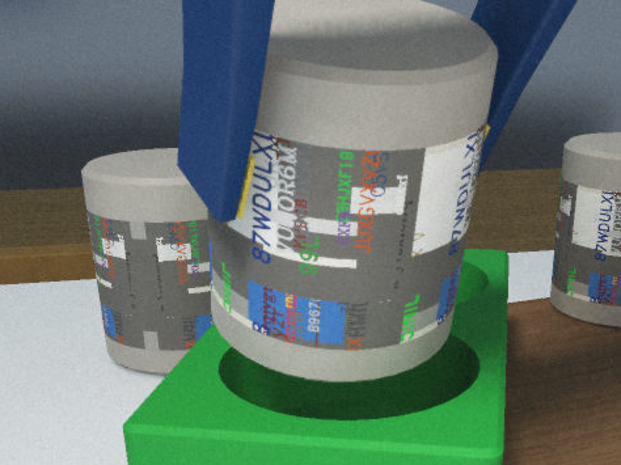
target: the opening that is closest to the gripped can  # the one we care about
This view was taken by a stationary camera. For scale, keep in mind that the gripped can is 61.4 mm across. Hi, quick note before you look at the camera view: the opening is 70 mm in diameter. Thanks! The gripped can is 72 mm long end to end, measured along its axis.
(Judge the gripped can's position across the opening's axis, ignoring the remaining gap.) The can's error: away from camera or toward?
Toward the camera.
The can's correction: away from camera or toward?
Away from the camera.
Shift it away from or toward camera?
Away
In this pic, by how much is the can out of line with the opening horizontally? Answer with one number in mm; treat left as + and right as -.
+4.4 mm
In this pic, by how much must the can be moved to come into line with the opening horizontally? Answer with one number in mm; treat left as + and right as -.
-4.4 mm
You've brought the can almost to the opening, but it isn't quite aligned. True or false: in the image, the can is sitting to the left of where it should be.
True
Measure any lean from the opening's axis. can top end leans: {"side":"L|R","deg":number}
{"side":"R","deg":5}
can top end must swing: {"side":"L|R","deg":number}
{"side":"L","deg":5}
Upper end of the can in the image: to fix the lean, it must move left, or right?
left
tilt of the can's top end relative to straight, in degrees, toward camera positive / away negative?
+13°
